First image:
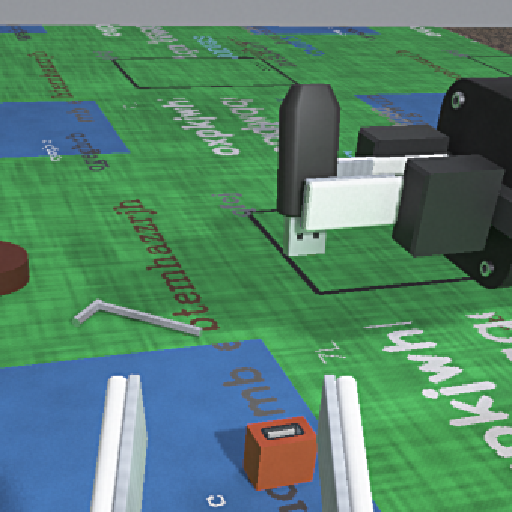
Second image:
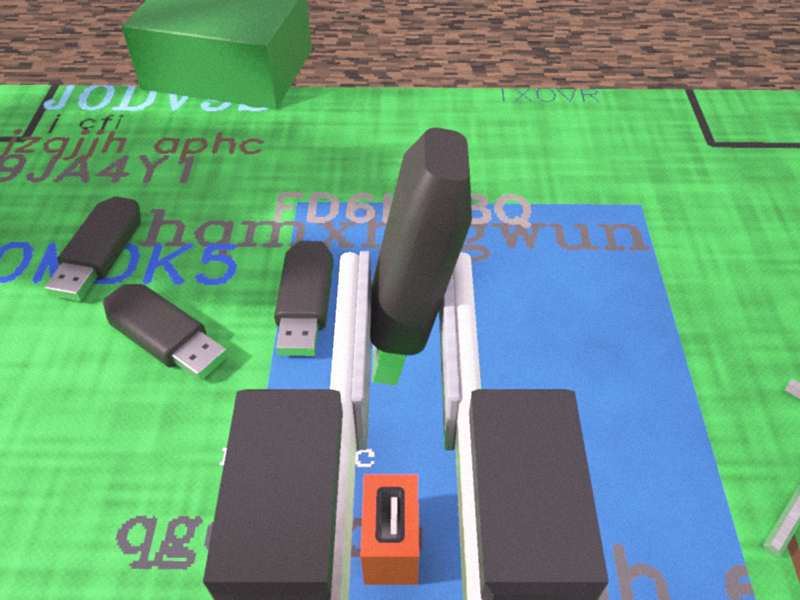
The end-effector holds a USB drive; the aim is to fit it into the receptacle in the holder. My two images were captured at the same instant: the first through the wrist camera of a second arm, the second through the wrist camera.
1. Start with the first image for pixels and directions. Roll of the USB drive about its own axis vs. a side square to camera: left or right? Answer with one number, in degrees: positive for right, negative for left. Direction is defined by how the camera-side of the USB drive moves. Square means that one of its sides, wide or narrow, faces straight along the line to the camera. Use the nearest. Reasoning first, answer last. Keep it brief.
Across its tip, its midline runs from [285, 255] to [322, 252]
Square to the camera, that would run from [283, 253] to [324, 254]
So it's rolled about 25° right
Answer: 25

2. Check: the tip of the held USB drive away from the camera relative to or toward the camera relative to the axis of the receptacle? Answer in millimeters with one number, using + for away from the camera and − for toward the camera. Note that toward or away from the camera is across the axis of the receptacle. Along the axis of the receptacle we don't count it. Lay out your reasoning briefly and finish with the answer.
The first image: tip at [304, 254], receptacle at [282, 431]
The second image: tip at [385, 356], receptacle at [390, 514]
Let g be the gap along the axis, d the offset away from the first image's camera, and s the offset to the right in the first image
s ≈ -0.1 mm
In the first image it looks 53.3 mm out along the axis: 0.81 g + 0.58 d = 53.3
In the second image it looks 0.1 mm across the axis (right is positive): 0.88 d - 0.48 s = 0.1
Solving: g = 65.8 mm, d = 0.1 mm
Answer: 0.1

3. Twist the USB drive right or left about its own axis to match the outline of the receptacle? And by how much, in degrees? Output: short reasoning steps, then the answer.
Across its tip, its midline runs from [285, 255] to [322, 252]
Matched to the receptacle, that would run from [285, 255] to [322, 252]
So it's rolled about 0°
Answer: 0°

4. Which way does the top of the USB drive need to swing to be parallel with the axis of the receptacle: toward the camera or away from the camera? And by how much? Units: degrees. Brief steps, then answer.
If it were straight, the USB drive would be seen about 67° from end-on
It's seen about 77° from end-on
Its top leans 77 - 67 = 10° away from the camera, so its tip points toward the camera
Answer: Toward, 10°

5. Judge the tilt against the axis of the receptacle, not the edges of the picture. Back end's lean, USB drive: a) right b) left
b

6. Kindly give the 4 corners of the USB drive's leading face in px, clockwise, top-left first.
[282, 253], [319, 250], [325, 254], [288, 257]

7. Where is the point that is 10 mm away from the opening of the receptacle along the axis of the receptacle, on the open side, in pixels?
[285, 407]

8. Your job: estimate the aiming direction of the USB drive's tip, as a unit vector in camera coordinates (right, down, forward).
[0.00, 0.90, 0.43]

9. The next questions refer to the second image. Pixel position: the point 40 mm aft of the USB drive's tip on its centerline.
[435, 190]

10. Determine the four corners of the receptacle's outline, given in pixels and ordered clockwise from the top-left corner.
[380, 490], [400, 490], [400, 538], [379, 538]

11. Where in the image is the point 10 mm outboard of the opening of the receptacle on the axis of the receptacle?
[389, 495]

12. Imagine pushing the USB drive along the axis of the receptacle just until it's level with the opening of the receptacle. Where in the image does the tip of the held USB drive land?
[390, 513]

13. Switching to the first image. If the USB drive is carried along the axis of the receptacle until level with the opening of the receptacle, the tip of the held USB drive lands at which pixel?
[282, 431]

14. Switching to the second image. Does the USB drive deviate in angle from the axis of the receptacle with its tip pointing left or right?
Left

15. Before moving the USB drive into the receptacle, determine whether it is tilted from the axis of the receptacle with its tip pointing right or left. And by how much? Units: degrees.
Left, 11°
